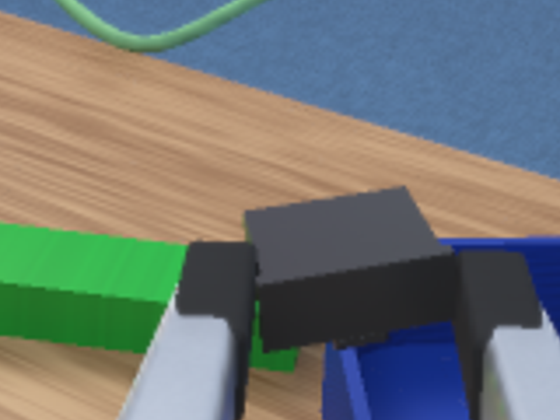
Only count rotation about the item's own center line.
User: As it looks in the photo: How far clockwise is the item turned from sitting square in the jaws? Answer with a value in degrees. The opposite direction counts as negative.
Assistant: -7

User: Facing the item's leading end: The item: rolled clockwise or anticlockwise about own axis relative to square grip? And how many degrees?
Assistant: 7° clockwise
